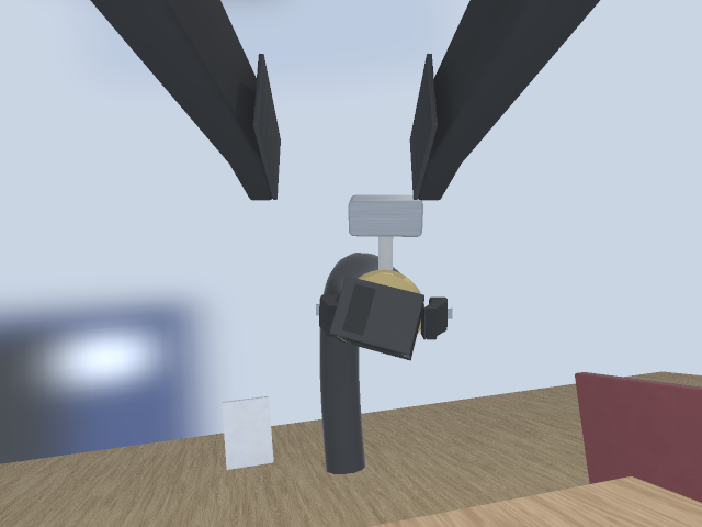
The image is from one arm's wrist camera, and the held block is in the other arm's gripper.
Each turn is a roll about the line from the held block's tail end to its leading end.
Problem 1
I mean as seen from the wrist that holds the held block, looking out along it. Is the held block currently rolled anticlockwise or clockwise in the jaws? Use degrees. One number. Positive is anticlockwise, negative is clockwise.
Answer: 13
